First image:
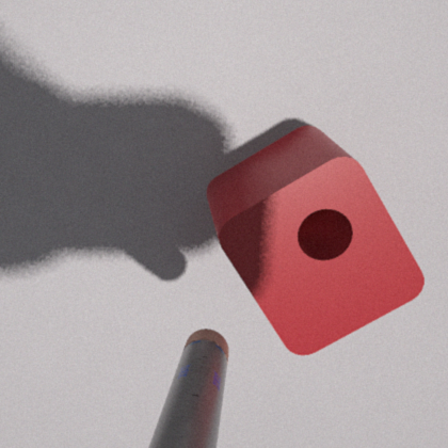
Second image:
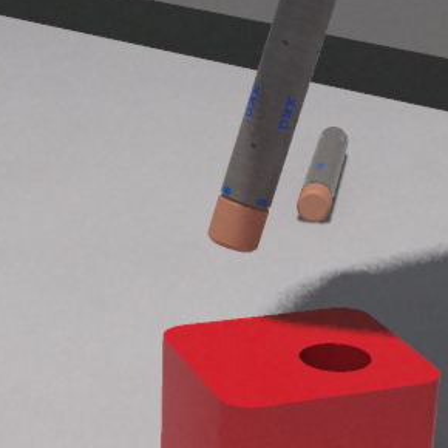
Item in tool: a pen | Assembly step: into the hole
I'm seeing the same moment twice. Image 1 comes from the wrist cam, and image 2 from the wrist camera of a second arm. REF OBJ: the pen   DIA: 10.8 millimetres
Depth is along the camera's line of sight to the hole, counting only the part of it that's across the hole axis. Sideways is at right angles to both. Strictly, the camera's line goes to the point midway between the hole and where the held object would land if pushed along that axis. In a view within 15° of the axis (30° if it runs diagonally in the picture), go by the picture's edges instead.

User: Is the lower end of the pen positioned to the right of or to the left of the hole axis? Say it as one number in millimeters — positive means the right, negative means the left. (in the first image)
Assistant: -37.3
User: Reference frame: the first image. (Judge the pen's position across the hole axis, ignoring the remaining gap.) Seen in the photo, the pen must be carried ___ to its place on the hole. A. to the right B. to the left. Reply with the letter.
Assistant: A
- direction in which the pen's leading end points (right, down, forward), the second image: [-0.32, 0.92, 0.23]
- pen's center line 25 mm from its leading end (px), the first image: (198, 386)
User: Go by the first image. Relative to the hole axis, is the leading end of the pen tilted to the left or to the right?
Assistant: right
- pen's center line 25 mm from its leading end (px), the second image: (267, 130)
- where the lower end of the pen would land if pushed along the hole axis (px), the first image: (203, 328)
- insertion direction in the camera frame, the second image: [-0.08, 0.92, 0.39]
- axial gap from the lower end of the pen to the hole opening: 10.0 mm
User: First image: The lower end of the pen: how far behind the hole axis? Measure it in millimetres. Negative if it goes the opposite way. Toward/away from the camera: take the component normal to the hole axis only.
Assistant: 13.3
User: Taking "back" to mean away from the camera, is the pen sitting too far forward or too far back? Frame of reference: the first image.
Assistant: too far back
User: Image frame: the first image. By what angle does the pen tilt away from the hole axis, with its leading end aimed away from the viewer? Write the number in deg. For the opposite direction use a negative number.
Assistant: 16
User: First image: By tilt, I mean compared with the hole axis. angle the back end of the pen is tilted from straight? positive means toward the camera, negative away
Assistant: +16°
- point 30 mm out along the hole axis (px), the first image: (363, 289)
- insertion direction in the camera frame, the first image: [0.00, -0.26, 0.97]
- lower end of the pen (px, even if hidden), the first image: (207, 349)
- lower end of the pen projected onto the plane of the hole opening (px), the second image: (229, 290)
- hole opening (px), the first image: (325, 235)
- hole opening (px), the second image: (335, 357)
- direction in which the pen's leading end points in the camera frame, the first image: [0.16, -0.02, 0.99]
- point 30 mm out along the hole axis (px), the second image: (345, 206)
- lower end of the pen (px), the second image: (231, 245)
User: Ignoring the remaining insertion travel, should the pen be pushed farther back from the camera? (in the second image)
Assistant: No.
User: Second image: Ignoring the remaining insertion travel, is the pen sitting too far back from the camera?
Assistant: Yes.
